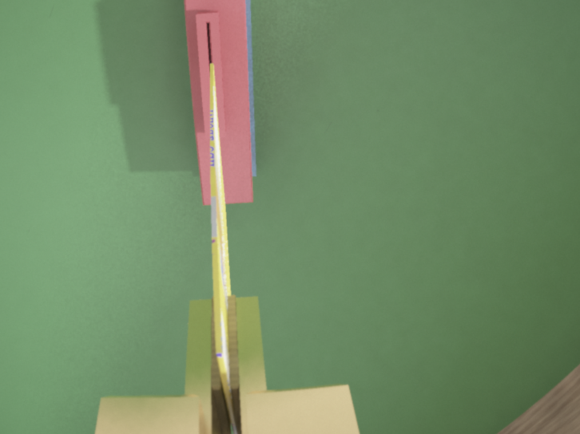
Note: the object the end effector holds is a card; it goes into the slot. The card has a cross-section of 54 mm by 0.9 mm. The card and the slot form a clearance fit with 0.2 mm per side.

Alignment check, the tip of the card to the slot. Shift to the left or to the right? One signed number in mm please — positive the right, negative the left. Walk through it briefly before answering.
Leading end at [218, 143], slot at [211, 78]
Gap along the axis ≈ 82.9 mm
Pushed straight in, it lands at [221, 76]
Its miss has a component of 10.7 px to the right
Scale that way ≈ 2.1 px/mm
Offset = 10.7 / 2.1 = 5.1 mm
So: -5.1
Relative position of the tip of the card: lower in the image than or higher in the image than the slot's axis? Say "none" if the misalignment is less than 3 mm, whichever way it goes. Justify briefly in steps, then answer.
Leading end at [218, 143], slot at [211, 78]
Gap along the axis ≈ 82.9 mm
Pushed straight in, it lands at [221, 76]
Its miss has a component of 1.2 px toward the top of the picture
Scale that way ≈ 1.99 px/mm
Offset = 1.2 / 1.99 = 0.6 mm
So: none
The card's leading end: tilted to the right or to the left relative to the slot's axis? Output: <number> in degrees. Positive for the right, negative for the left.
-2
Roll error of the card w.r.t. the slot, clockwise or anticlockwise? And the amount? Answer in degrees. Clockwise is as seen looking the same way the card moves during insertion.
0°
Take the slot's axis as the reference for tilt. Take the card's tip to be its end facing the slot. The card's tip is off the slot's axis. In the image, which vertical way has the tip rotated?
Up
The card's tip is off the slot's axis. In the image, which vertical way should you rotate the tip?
Down
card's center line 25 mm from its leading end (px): [220, 196]
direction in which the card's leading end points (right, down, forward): [-0.10, -0.72, 0.69]
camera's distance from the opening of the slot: 21.5 cm
